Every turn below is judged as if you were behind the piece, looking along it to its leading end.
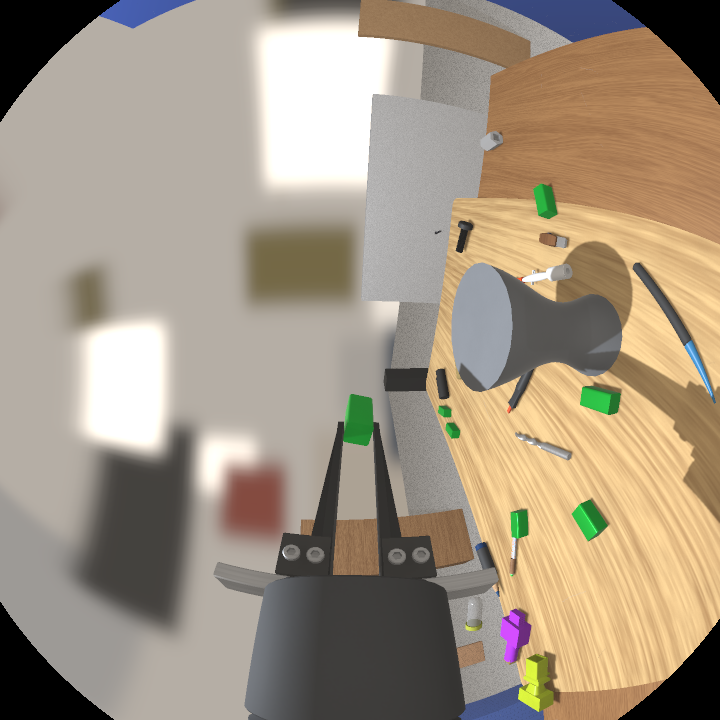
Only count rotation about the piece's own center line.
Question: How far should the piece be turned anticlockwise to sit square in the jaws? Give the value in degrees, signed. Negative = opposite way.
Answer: +12
